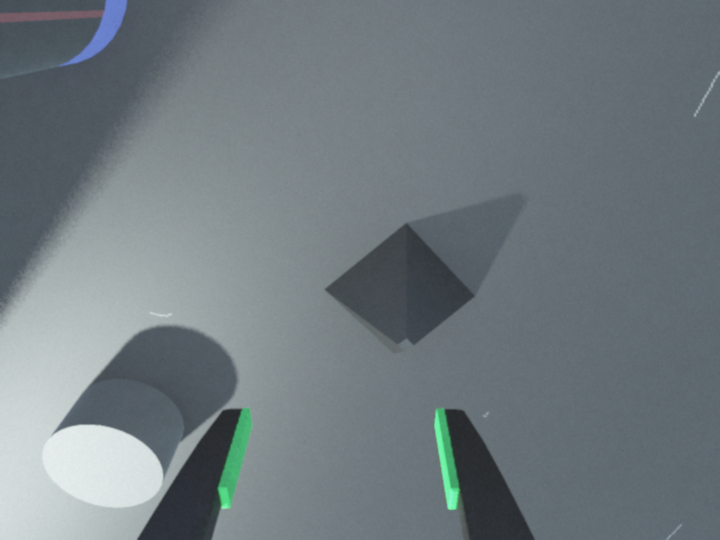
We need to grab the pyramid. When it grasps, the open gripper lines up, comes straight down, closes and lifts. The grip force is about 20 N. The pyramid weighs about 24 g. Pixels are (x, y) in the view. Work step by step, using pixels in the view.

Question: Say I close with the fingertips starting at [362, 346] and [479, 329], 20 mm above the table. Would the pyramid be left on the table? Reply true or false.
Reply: Way in: clear.
The fingers overlap it by 11 mm from their tips.
They meet a corner or a slope.
That's too steep for friction to hold.
Answer: true
